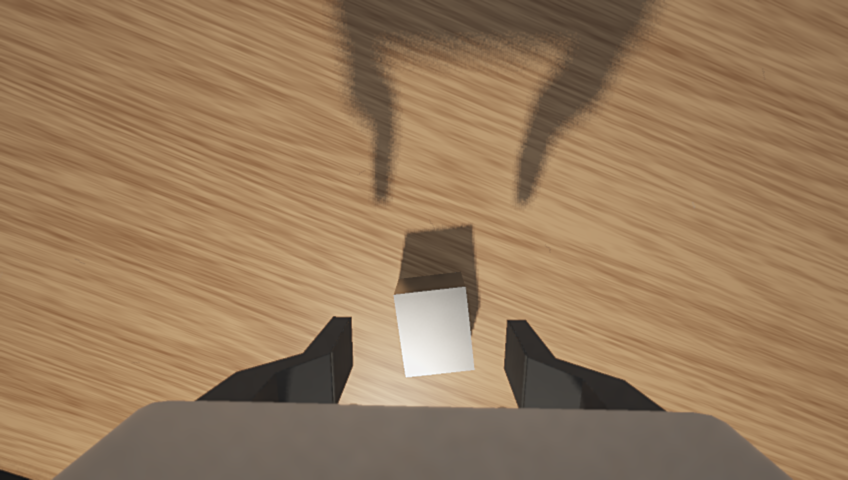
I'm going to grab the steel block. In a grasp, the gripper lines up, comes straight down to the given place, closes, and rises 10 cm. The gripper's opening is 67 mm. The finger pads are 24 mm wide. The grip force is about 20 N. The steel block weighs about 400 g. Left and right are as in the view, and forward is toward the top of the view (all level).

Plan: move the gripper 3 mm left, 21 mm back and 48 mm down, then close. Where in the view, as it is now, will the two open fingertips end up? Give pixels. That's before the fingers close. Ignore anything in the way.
(367, 332) and (479, 335)

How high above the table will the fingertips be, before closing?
13 mm

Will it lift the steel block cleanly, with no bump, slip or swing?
Yes

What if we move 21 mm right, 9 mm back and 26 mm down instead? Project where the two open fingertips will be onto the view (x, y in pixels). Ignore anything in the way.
(405, 332) and (534, 335)

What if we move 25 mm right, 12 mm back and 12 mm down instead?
(410, 353) and (549, 356)
